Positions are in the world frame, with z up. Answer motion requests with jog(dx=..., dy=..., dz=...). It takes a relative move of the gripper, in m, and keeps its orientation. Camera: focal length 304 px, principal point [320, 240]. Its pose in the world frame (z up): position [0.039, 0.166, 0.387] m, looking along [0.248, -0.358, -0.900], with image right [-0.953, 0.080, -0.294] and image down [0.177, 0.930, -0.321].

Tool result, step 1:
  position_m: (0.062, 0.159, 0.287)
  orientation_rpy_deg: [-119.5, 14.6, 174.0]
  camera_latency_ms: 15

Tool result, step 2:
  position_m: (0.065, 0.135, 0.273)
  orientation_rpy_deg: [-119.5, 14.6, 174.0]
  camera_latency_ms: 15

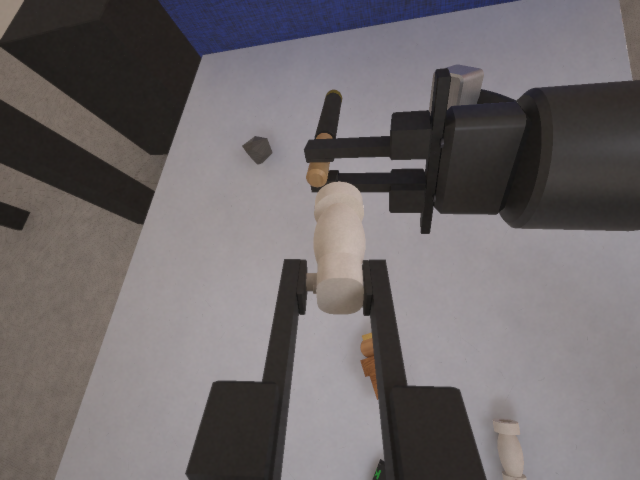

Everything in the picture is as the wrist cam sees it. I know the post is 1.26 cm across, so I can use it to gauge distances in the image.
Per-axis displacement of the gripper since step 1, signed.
(0.003, -0.024, -0.014)

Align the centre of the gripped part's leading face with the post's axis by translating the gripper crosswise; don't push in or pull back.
jog(dx=0.015, dy=-0.001, dz=0.001)

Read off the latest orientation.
[-119.5, 14.6, 174.0]
